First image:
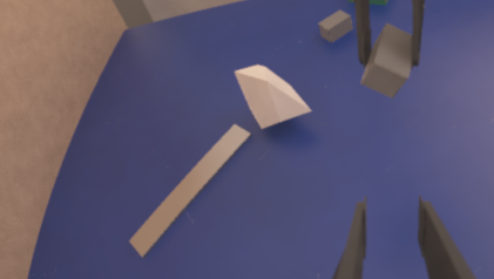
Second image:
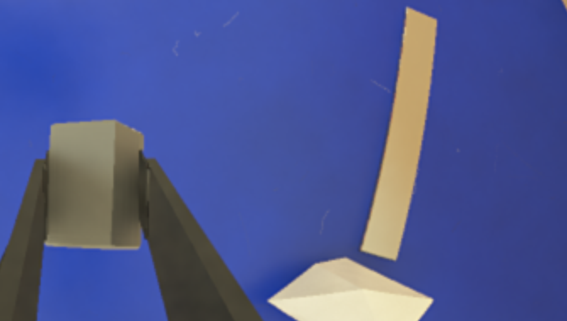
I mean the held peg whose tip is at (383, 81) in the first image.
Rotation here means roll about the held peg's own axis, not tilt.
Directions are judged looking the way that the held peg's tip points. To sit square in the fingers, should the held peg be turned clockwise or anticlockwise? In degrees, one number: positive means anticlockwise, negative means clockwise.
-29
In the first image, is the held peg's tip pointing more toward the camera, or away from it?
toward
